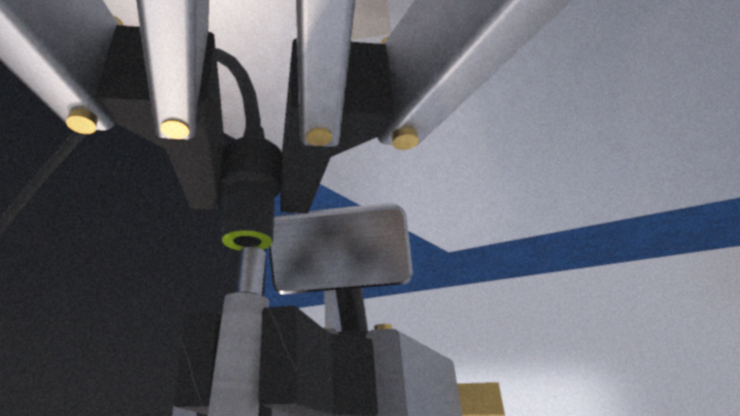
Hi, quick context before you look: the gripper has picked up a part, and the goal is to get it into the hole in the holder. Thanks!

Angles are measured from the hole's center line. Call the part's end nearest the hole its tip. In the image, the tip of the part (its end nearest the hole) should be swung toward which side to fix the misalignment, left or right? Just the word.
left

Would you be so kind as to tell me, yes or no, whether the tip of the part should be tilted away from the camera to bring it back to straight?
Yes

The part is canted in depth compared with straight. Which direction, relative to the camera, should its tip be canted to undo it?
Away from the camera

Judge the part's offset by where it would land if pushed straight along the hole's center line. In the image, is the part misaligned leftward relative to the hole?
No
